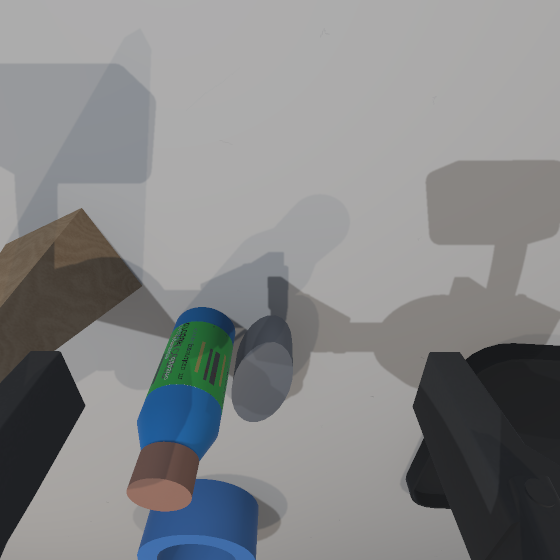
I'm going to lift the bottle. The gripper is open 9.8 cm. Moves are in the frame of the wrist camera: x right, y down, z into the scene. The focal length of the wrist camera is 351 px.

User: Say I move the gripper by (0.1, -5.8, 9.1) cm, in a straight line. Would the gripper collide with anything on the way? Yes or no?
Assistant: No

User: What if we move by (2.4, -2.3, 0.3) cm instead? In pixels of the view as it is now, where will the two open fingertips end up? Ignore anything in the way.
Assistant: (160, 299) and (497, 299)

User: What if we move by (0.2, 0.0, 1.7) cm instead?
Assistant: (108, 365) and (404, 366)

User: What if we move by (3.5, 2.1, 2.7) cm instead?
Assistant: (214, 416) and (487, 417)

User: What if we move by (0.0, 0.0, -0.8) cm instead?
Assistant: (57, 388) and (431, 389)
